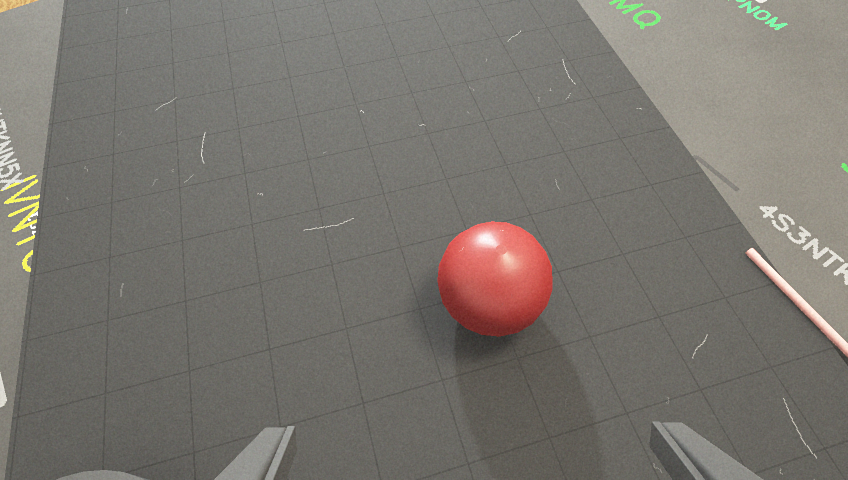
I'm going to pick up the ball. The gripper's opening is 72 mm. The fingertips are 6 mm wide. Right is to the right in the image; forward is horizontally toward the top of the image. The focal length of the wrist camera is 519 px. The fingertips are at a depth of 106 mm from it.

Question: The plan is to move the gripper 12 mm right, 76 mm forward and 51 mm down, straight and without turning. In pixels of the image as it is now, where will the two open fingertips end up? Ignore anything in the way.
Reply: (386, 246) and (583, 244)

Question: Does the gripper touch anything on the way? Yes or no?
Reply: No

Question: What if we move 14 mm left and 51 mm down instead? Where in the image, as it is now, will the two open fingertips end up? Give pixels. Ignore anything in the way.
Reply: (285, 474) and (535, 470)
